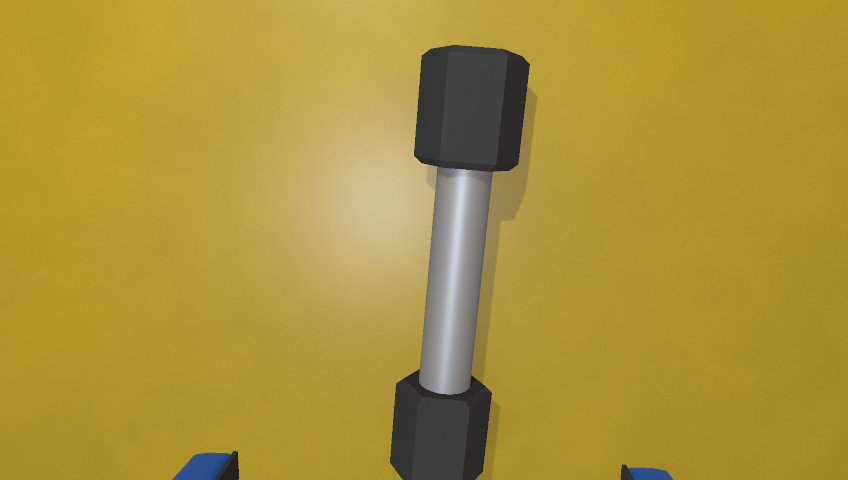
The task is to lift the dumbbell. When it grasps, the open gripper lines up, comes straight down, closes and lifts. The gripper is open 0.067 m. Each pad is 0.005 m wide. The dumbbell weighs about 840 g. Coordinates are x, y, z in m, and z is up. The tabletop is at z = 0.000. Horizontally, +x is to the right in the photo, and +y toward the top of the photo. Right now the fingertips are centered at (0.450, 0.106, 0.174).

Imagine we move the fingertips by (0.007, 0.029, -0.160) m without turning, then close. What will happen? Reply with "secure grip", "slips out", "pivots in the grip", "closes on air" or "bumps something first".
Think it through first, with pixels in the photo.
Open fingertips: (380, 194) and (530, 197)
Their height above the table: 0.014 m
Way in: clear.
The fingers overlap it by 0.018 m from their tips.
Width at the pads: 0.023 m
Once gripped, the pads press on it head-on.
Weight: about 840 g
Center of mass: (454, 278), 0.037 m horizontally from the middle of where it's gripped
That's more twist than the pads can resist.
Answer: pivots in the grip
